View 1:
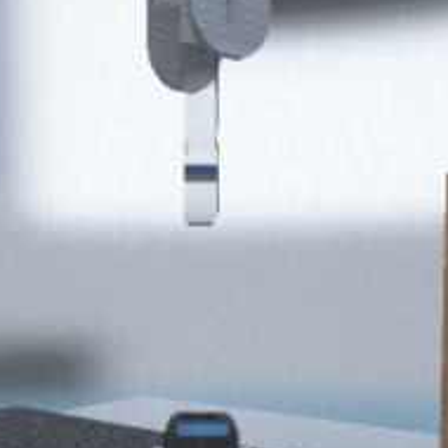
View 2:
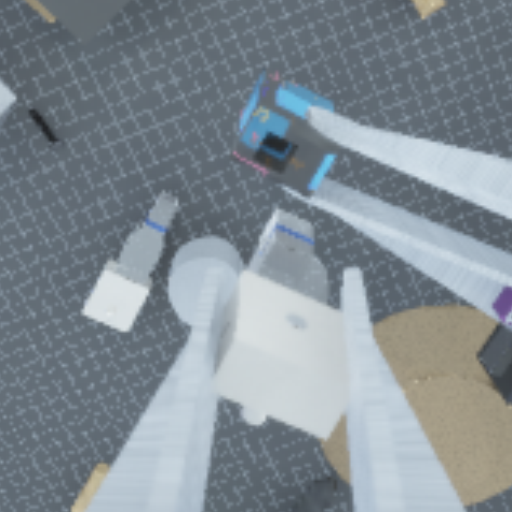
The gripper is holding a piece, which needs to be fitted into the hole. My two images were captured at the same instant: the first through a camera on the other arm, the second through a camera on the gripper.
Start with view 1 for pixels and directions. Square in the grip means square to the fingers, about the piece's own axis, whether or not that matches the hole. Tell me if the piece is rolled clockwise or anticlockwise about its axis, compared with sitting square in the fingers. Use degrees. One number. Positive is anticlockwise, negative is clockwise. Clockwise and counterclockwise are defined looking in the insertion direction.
-25
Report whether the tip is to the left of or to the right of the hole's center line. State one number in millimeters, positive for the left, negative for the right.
-0.3
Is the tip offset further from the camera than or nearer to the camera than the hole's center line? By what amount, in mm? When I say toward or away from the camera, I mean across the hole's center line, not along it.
Nearer, 4.3 mm
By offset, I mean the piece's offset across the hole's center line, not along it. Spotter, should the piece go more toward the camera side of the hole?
No
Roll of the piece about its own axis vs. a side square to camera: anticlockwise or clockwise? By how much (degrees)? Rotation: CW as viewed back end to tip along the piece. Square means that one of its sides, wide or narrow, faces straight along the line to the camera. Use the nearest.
Can't tell exactly from this view: somewhere between 10° clockwise and 22° anticlockwise. A closer look or another angle would help.
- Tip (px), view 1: x=200, y=223
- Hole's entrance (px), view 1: x=199, y=416
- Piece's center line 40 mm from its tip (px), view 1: x=200, y=77
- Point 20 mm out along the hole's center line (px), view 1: x=199, y=346
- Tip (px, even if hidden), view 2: x=286, y=227
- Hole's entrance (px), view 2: x=275, y=152
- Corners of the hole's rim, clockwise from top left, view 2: x=268, y=130, x=298, y=146, x=282, y=174, x=251, y=159
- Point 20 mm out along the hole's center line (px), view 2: x=273, y=174
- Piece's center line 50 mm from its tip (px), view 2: x=283, y=330
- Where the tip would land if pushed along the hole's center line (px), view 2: x=288, y=158
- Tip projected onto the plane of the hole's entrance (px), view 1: x=200, y=418
